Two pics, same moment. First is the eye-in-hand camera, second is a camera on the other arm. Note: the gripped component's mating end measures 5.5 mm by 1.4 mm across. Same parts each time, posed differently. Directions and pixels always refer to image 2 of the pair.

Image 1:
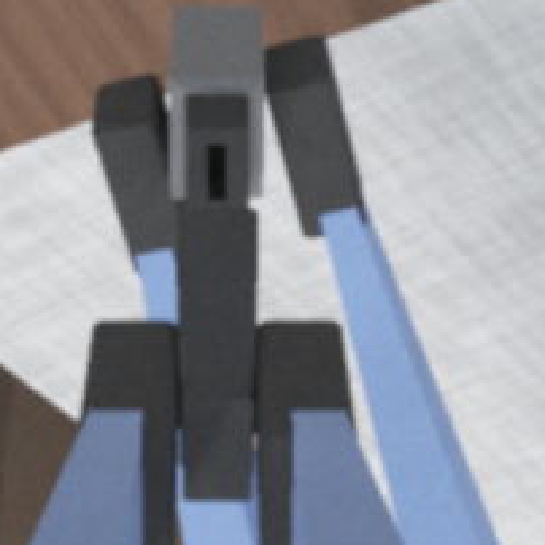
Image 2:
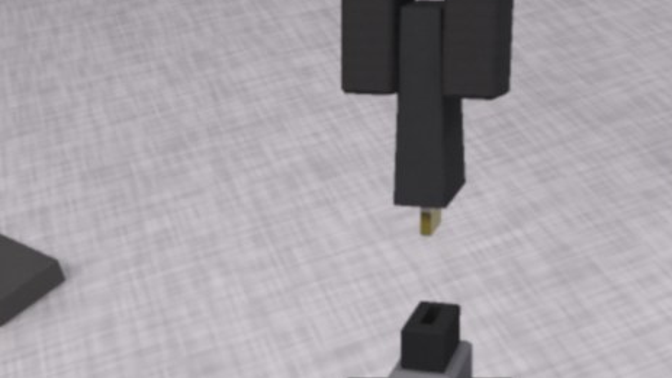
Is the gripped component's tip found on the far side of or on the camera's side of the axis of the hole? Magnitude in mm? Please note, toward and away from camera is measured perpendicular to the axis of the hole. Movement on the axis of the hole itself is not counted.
0.0 mm
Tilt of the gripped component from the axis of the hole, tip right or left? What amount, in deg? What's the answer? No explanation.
0°
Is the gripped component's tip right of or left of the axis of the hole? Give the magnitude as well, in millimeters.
0.0 mm
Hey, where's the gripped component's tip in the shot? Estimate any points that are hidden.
(430, 229)
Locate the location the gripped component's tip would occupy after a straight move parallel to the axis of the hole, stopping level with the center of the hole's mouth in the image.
(431, 315)
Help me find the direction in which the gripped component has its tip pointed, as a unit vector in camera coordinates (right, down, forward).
[0.00, 0.94, 0.34]

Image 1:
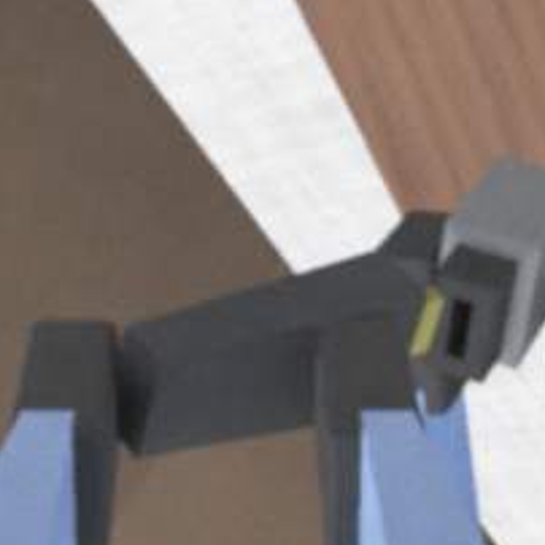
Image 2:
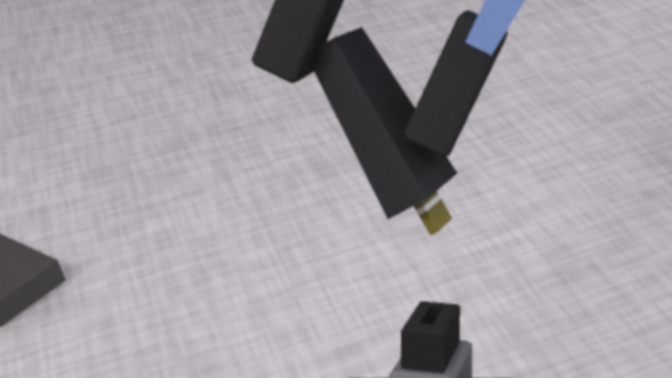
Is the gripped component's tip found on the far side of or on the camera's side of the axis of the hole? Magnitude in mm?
6.2 mm to the far side
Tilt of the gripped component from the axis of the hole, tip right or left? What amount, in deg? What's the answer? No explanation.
30° right
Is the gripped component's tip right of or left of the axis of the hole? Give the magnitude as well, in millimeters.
1.5 mm right
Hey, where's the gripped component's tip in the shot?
(441, 227)
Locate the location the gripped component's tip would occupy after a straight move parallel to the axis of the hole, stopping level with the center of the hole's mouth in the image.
(441, 297)
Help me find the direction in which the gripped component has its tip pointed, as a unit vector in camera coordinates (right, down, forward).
[0.50, 0.86, 0.14]

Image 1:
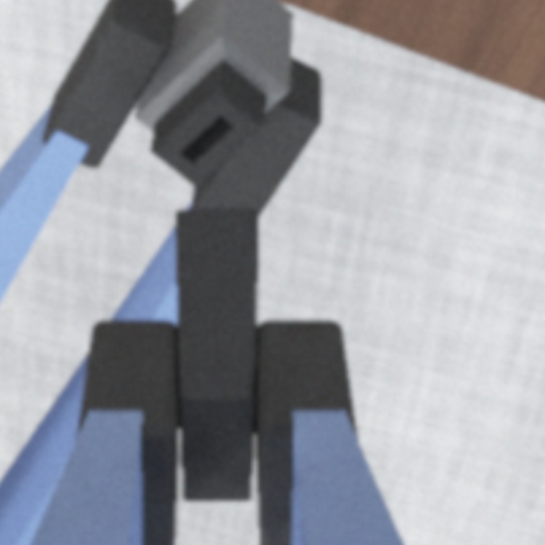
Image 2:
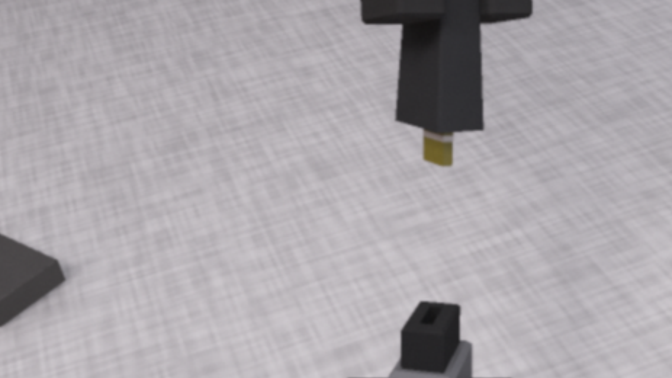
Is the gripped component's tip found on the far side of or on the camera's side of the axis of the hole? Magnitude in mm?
3.1 mm to the far side
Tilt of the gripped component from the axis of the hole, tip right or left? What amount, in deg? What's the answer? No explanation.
1° left
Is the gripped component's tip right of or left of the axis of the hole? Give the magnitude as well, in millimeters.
0.9 mm right
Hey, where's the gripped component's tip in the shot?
(437, 163)
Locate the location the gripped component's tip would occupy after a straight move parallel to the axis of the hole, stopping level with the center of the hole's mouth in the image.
(437, 306)
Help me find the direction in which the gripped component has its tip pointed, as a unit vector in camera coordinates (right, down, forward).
[-0.02, 0.96, 0.26]

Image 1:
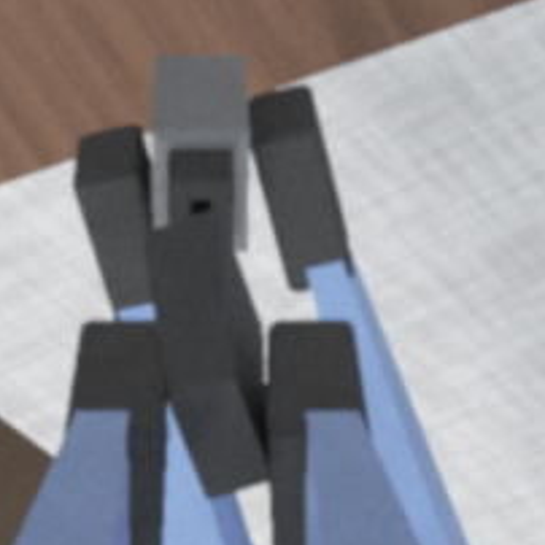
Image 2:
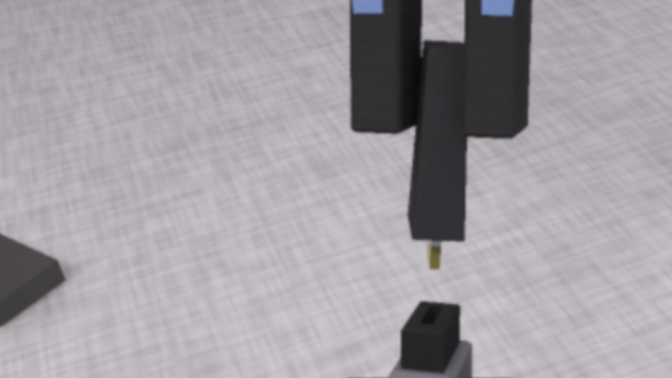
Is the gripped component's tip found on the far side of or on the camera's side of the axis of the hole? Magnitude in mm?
1.2 mm to the far side
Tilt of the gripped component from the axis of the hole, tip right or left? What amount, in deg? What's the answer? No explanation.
3° left
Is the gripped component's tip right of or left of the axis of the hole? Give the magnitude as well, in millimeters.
0.3 mm right
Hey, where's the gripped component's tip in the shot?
(433, 263)
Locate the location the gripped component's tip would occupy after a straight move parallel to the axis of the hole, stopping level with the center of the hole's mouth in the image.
(433, 311)
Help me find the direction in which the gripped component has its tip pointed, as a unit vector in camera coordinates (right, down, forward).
[-0.05, 0.95, 0.29]

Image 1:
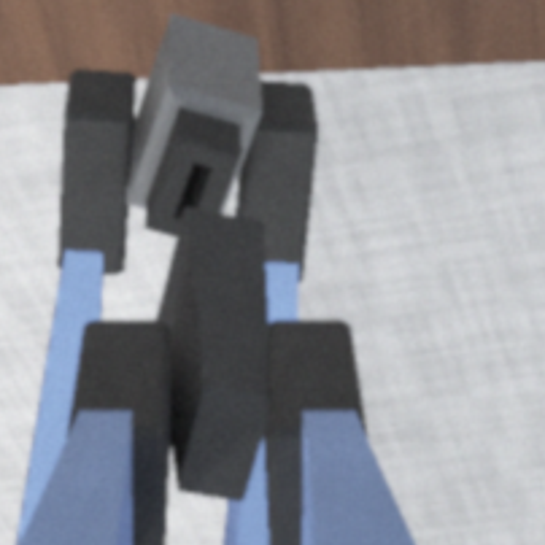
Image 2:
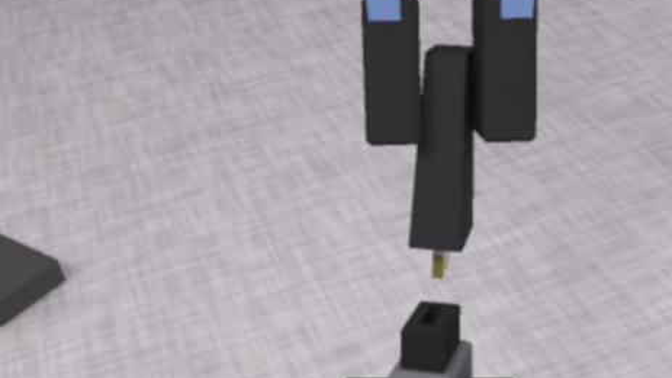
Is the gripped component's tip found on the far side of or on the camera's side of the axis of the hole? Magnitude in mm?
1.7 mm to the camera's side
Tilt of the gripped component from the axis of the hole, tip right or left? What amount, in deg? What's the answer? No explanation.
3° left
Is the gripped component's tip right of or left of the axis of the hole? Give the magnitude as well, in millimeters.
1.2 mm right
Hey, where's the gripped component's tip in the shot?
(440, 272)
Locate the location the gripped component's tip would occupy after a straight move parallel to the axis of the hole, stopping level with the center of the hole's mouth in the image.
(440, 320)
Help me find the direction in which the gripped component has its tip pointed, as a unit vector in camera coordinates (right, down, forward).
[-0.04, 0.95, 0.32]
